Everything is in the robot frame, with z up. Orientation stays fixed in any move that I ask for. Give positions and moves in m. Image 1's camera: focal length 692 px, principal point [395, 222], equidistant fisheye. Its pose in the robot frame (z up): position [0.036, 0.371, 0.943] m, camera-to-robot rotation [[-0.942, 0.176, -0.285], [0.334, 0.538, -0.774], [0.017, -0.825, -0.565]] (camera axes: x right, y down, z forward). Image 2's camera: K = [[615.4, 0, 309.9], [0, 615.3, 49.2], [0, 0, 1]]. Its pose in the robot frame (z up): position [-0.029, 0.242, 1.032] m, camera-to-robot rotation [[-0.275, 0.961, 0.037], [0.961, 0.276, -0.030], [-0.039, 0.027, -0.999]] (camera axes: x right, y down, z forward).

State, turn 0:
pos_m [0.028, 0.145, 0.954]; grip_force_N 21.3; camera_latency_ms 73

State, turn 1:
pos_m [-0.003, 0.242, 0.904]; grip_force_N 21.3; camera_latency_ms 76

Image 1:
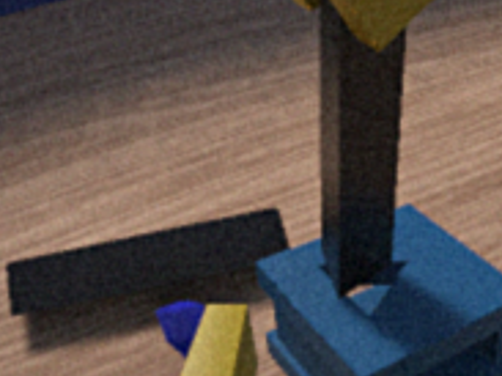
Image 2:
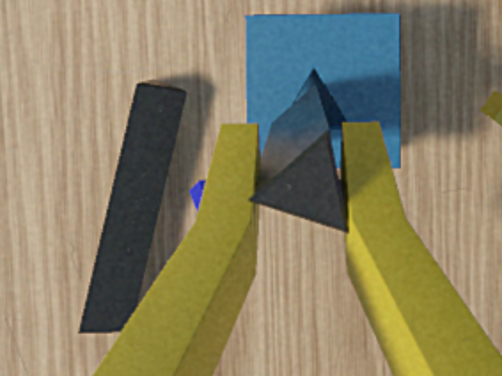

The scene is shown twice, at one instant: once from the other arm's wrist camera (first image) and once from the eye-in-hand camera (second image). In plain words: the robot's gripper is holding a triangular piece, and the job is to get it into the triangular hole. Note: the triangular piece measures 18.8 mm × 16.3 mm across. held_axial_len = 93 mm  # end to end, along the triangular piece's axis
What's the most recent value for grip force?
21.3 N
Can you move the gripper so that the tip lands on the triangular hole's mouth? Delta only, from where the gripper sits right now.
[-0.003, 0.003, -0.001]
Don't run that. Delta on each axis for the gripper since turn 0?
[-0.031, 0.097, -0.050]
